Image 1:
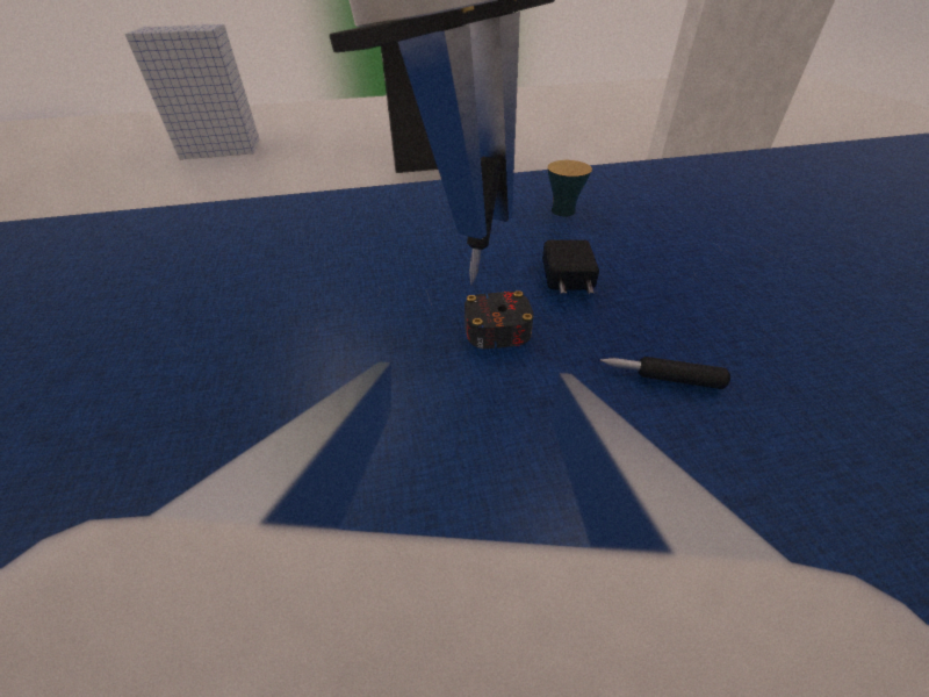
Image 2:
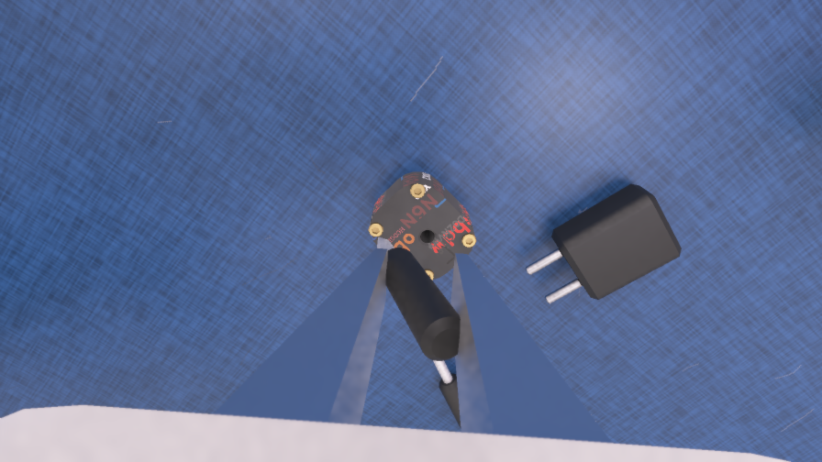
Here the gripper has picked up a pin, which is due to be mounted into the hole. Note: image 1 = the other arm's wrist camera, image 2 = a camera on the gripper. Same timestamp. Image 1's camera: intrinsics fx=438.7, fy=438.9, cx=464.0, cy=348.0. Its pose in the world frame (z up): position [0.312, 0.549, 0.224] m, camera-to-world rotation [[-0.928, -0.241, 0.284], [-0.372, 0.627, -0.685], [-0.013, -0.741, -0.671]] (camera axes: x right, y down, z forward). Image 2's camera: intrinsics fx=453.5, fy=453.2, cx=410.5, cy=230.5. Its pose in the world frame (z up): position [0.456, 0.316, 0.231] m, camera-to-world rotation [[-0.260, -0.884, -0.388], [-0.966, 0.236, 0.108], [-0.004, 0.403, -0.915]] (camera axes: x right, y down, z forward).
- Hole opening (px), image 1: (502, 307)
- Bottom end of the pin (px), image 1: (471, 285)
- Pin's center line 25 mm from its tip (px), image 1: (477, 243)
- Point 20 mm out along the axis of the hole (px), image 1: (503, 281)
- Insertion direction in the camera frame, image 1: [0.01, 0.74, 0.67]
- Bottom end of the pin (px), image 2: (379, 238)
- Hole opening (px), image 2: (427, 237)
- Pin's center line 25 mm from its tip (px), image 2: (397, 265)
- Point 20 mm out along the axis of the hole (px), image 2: (429, 258)
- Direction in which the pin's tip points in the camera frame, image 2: [-0.30, -0.34, 0.89]
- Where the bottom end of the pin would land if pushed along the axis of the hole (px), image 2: (382, 214)
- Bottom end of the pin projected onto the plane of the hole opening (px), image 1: (471, 316)
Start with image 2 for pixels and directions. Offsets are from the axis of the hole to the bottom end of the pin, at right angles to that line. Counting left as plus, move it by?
-19 mm
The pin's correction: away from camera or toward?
Away from the camera.
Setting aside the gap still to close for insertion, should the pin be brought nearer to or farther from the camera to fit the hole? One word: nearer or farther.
farther
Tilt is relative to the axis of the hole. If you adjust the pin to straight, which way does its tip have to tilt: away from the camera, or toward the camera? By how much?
Toward the camera, 3 degrees
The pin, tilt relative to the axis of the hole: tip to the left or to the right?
Left
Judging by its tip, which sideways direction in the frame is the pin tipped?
Left
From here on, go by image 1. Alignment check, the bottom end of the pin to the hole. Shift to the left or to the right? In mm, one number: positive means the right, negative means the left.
19
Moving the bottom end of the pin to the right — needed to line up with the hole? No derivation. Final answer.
Yes
